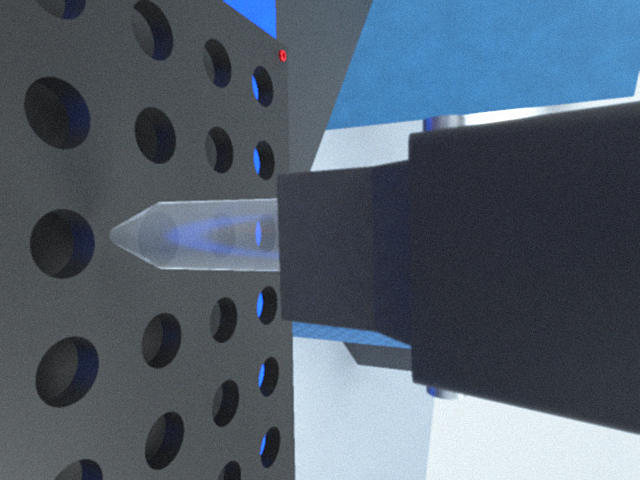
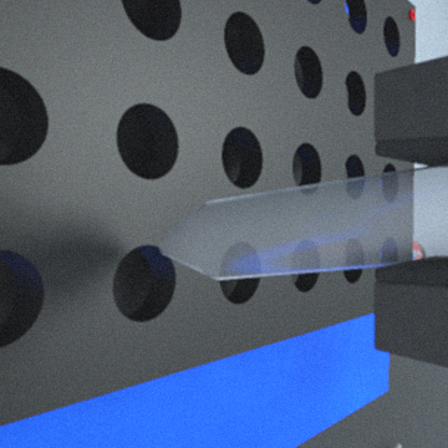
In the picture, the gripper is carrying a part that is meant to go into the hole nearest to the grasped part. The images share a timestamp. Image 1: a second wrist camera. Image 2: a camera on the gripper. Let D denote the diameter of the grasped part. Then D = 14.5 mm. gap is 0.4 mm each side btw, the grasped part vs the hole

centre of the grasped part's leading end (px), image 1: [115, 235]
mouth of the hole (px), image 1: [64, 243]
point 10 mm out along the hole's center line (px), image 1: [97, 244]
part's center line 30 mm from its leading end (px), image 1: [233, 235]
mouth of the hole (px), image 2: [146, 283]
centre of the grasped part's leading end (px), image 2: [166, 246]
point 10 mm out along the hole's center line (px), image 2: [184, 286]
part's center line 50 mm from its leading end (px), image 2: [406, 217]
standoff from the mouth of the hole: 7 mm
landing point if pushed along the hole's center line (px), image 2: [140, 245]
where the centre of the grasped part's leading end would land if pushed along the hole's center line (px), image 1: [94, 235]
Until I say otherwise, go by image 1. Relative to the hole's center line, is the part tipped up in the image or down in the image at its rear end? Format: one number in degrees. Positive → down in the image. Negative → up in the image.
0.0
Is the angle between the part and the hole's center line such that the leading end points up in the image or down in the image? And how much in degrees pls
0.0°
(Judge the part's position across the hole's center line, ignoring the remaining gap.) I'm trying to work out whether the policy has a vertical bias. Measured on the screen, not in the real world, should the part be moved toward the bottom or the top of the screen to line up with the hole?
Bottom
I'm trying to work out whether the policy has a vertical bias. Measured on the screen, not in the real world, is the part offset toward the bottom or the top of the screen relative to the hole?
Top
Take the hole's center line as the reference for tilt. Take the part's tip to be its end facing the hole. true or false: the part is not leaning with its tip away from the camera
true
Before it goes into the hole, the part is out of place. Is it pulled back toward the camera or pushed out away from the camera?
Pushed out
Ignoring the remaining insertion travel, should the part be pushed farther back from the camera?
No.
